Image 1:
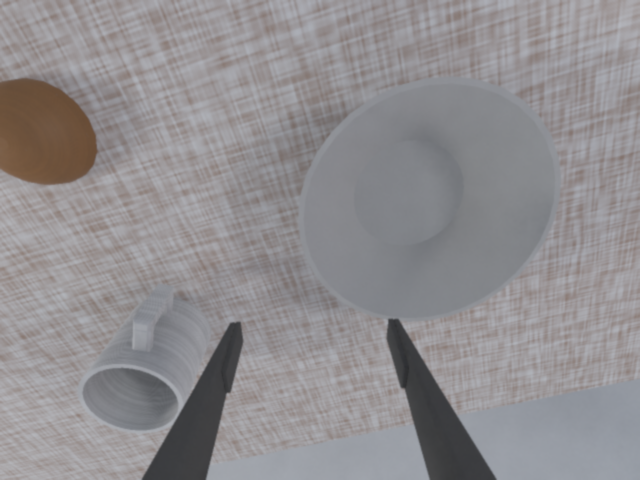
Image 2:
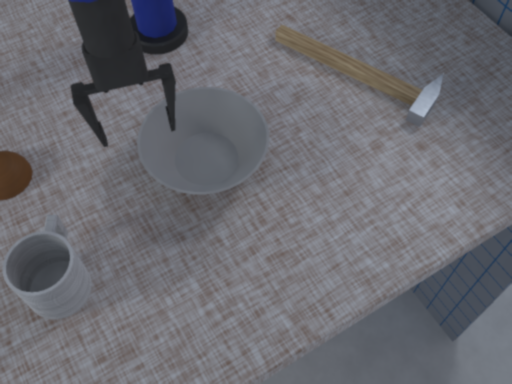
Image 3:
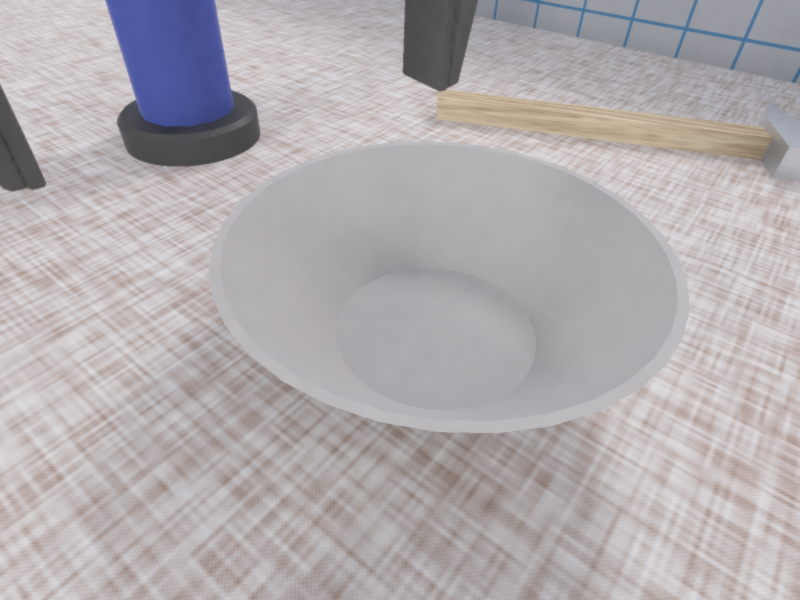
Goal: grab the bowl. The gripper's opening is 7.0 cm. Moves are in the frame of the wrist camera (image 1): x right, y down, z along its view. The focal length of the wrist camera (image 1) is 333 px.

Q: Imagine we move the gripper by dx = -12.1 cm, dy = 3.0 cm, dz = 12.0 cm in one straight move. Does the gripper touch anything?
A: Yes.

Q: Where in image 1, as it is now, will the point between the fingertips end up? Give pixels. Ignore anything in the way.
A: (174, 326)
